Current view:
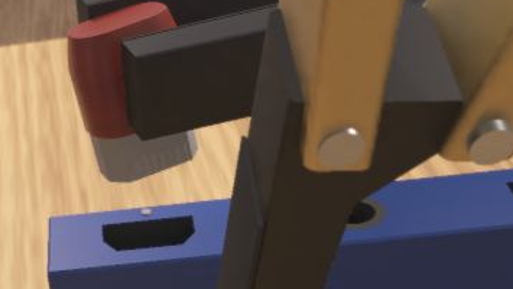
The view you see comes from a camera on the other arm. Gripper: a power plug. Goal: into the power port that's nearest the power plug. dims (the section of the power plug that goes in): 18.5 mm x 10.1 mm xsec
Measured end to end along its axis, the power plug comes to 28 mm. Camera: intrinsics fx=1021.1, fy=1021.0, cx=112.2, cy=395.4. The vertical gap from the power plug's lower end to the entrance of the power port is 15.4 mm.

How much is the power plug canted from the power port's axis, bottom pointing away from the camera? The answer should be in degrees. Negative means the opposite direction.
-9
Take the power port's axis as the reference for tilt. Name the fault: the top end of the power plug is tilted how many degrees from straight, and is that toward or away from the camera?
9 degrees away from the camera
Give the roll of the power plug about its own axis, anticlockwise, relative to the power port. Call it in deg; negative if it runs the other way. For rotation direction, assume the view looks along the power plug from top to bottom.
17
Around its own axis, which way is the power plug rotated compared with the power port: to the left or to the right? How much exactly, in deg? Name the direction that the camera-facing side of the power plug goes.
17° right
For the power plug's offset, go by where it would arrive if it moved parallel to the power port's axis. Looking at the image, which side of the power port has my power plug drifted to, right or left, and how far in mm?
Right, 2 mm
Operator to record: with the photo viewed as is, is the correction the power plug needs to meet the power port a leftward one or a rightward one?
Leftward
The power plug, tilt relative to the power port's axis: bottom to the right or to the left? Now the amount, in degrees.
9° right
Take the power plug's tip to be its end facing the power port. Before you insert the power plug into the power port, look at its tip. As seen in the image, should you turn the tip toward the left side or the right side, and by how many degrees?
The left side, 9 degrees
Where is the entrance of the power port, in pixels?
[148, 233]
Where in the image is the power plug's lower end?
[152, 164]
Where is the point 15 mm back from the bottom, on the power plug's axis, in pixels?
[133, 88]
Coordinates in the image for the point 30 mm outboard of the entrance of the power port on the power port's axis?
[135, 93]
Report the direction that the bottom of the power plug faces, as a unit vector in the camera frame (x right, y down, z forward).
[0.25, 0.81, 0.52]
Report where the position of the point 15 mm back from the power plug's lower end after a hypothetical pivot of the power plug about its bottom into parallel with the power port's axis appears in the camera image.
[146, 90]
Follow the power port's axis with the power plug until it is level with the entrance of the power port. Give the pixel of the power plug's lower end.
[158, 233]
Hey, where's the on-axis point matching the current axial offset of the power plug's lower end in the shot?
[142, 165]
